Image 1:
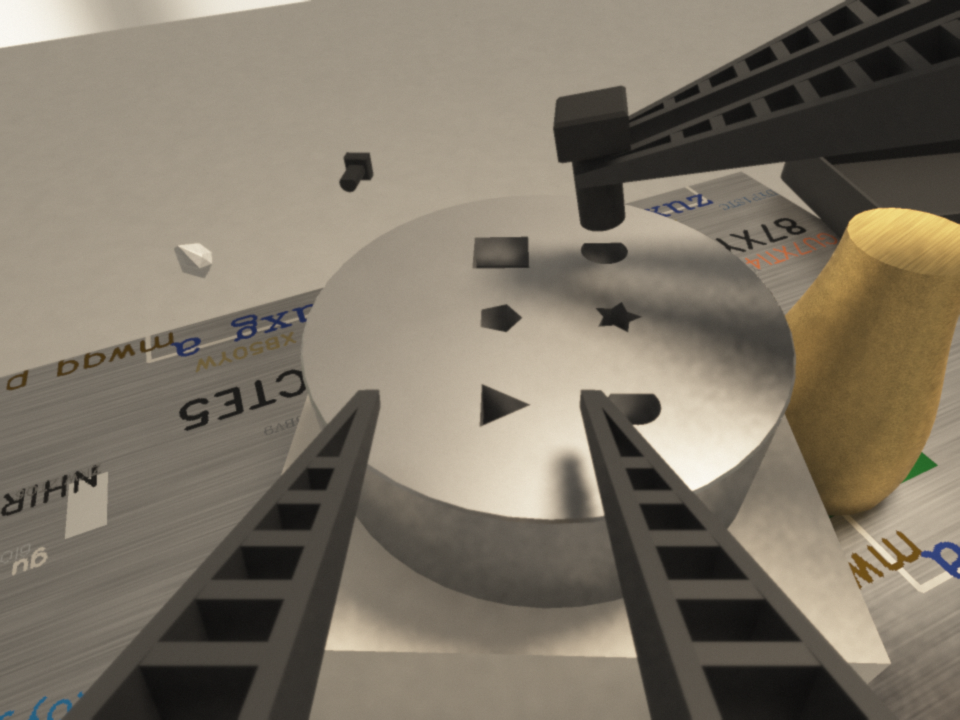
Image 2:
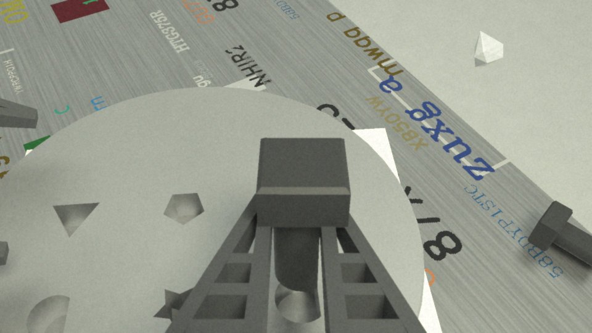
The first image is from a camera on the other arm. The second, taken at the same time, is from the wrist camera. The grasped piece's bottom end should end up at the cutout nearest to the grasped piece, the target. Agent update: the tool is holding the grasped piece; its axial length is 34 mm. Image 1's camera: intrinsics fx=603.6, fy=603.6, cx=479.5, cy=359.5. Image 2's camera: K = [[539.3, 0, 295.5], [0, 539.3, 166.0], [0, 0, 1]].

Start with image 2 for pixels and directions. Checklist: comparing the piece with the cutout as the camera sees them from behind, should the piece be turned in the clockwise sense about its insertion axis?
No
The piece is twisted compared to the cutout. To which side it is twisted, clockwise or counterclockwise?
Clockwise
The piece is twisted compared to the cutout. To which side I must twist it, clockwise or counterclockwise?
Counterclockwise
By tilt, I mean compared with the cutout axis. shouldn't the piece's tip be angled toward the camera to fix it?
no
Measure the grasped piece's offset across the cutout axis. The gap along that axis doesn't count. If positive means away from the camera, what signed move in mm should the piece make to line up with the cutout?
-1.5 mm
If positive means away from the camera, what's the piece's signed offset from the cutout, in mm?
+1.5 mm
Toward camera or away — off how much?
1.5 mm away from the camera.
